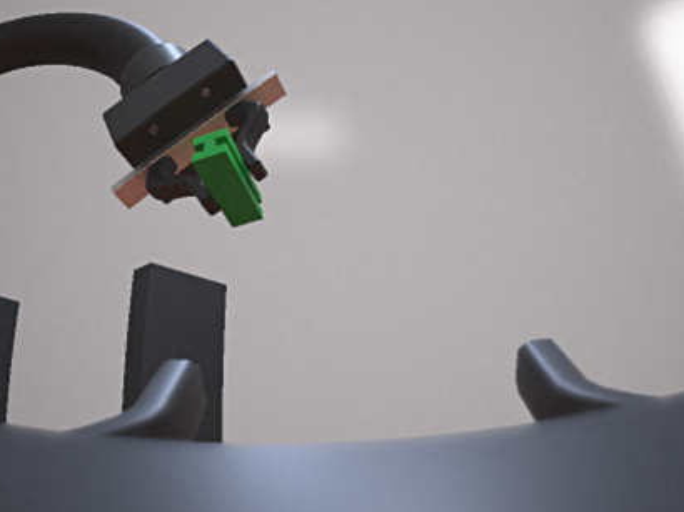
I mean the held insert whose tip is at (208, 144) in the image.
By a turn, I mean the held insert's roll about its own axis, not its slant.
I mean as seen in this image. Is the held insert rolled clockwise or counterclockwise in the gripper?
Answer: Clockwise
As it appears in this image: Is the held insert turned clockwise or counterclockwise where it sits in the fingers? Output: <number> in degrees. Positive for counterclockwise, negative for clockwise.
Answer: -24
